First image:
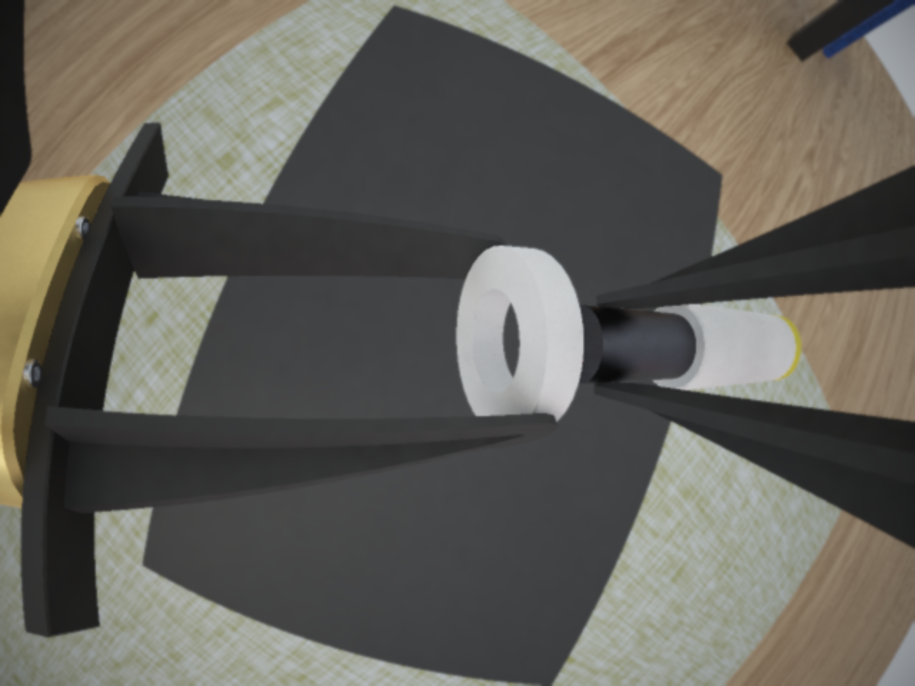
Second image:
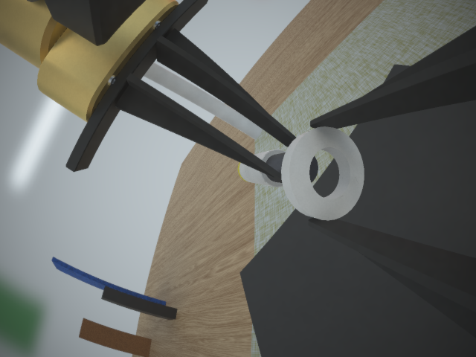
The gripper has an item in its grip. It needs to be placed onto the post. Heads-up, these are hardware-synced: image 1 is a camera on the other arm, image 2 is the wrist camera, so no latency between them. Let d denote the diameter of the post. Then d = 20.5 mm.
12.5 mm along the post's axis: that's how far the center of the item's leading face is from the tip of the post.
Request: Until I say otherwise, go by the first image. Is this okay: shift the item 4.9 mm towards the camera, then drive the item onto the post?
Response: Not yet. Tilt the item's tail end 2° up in the image, pivoting on its leading end. Then make that move, and guide it straight on.
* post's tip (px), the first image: [577, 344]
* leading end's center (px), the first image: [526, 339]
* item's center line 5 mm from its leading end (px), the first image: [509, 340]
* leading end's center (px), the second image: [320, 173]
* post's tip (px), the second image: [303, 167]
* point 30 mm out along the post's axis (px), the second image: [334, 166]
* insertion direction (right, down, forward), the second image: [-0.21, -0.03, 0.98]
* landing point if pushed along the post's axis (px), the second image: [308, 173]
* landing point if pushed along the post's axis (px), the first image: [566, 340]
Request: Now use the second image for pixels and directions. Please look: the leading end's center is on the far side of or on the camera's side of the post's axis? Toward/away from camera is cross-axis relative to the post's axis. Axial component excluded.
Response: far side
